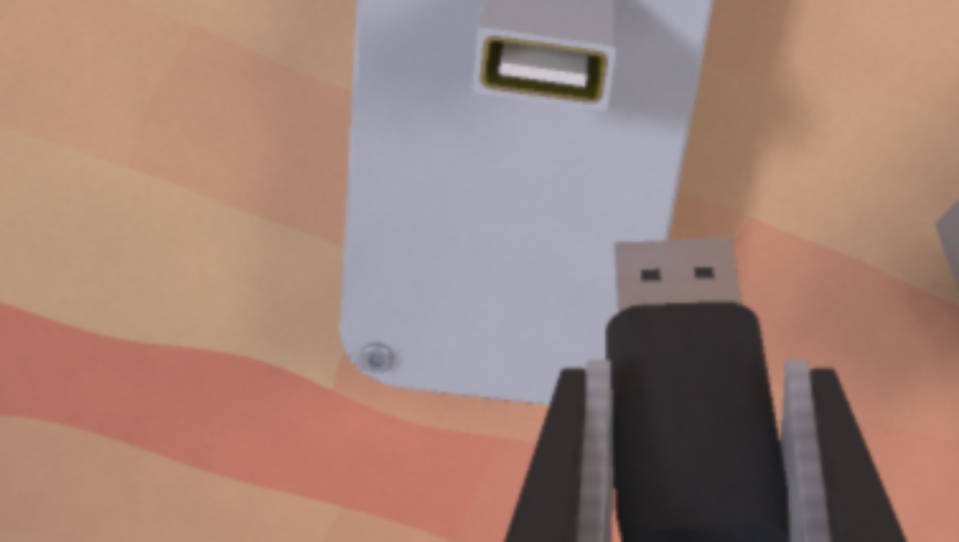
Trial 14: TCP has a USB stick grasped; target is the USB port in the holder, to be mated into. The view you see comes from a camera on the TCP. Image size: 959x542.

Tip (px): (673, 255)
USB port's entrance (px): (543, 69)
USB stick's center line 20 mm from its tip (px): (688, 390)
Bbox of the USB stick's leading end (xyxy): [614, 236, 732, 275]
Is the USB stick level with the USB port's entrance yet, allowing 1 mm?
No
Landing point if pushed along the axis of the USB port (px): (666, 153)
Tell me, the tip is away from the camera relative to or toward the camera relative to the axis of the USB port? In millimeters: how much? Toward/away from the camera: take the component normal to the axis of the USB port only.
9.9 mm away
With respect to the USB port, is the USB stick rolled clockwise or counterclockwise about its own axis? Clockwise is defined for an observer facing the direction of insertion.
Counterclockwise
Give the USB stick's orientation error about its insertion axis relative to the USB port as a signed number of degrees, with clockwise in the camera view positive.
-10°
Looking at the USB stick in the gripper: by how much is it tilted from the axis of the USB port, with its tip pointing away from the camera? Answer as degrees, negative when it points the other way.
-8
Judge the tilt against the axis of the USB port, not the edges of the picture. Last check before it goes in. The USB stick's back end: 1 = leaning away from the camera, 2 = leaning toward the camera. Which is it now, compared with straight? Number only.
1
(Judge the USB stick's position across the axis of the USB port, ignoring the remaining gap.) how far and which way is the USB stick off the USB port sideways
14.1 mm right
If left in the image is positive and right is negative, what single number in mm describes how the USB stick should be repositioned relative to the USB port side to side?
+14.1 mm
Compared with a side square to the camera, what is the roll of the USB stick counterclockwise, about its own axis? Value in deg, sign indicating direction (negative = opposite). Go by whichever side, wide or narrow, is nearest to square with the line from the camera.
-6
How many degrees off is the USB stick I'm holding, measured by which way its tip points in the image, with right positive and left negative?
-3°
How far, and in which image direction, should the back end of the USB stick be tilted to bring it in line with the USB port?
3° to the left
